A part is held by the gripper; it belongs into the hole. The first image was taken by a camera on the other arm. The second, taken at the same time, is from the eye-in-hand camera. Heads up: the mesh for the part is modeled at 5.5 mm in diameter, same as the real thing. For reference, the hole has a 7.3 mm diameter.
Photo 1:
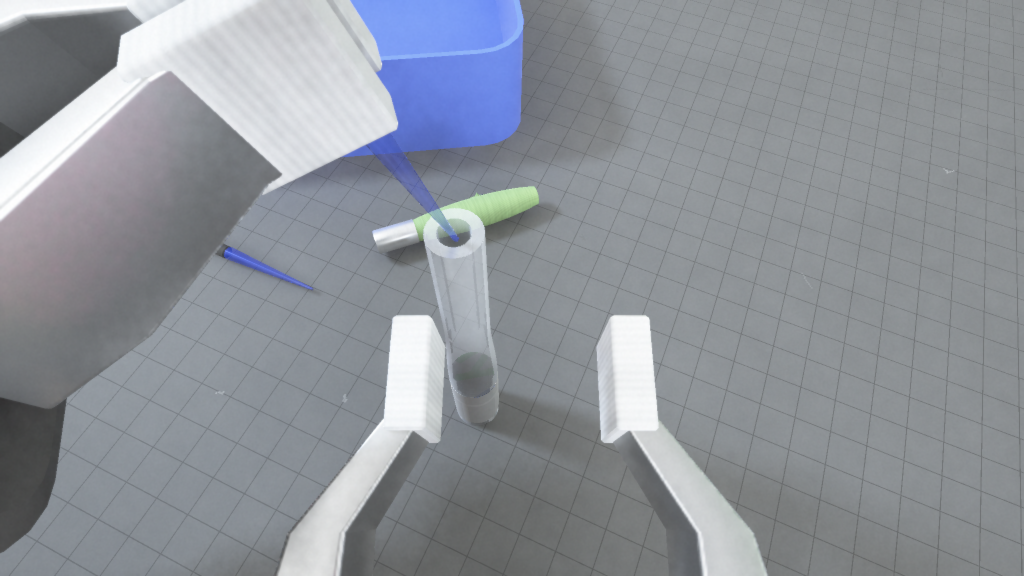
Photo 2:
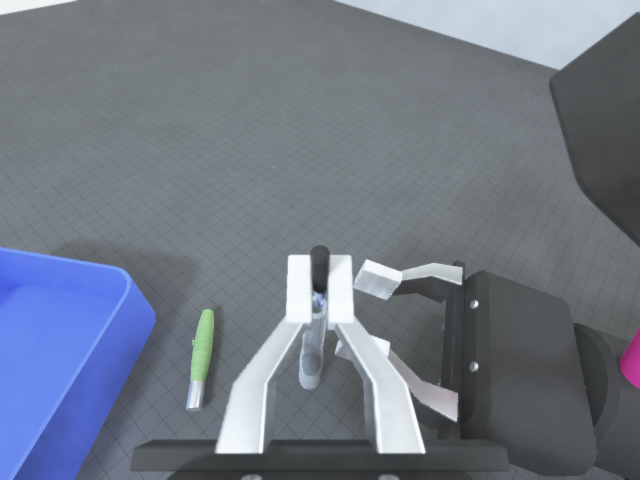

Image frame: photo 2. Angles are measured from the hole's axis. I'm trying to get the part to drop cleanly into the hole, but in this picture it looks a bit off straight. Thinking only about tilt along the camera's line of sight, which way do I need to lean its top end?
Away from the camera
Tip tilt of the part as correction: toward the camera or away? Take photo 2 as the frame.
As correction, the tip should be tilted 19° toward the camera.
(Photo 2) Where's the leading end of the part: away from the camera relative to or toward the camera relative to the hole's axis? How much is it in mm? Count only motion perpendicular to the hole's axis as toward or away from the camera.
Away, 0.2 mm
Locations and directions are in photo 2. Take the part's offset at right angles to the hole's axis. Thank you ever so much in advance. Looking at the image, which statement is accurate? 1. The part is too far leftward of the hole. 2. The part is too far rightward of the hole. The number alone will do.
2
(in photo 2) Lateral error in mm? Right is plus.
2.0 mm
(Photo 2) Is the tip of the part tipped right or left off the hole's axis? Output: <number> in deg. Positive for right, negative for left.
1
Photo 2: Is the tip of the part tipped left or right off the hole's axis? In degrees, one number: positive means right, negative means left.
1
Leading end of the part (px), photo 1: x=456, y=239
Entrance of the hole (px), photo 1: x=454, y=232
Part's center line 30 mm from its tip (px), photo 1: x=381, y=142
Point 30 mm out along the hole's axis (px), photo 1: x=438, y=122
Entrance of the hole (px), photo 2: x=315, y=306
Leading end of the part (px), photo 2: x=320, y=306
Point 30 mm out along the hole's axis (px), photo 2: x=318, y=272
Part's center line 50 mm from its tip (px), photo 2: x=320, y=281
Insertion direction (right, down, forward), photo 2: [-0.05, 0.64, 0.77]
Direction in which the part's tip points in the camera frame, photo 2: [0.00, 0.36, 0.93]
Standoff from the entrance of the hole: 0.3 mm
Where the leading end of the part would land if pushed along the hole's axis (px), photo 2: x=319, y=306
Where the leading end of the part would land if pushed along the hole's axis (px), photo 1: x=456, y=240
